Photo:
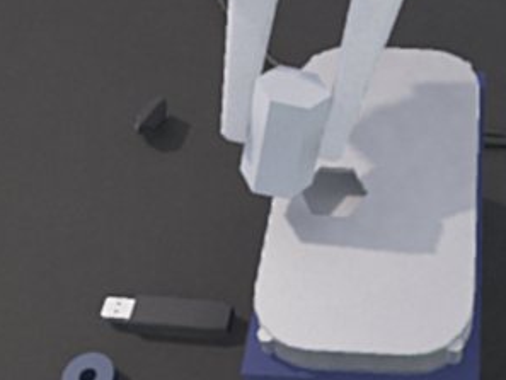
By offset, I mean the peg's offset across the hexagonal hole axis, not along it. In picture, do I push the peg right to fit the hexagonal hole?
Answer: Yes

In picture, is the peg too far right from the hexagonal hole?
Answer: No

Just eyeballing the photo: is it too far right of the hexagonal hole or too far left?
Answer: It's too far left.

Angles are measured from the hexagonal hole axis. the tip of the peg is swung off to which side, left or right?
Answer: left

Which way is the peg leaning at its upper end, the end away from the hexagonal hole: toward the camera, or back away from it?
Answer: Back away from it

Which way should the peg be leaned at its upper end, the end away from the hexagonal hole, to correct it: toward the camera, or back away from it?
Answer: Toward the camera

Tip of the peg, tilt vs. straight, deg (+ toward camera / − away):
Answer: 13°
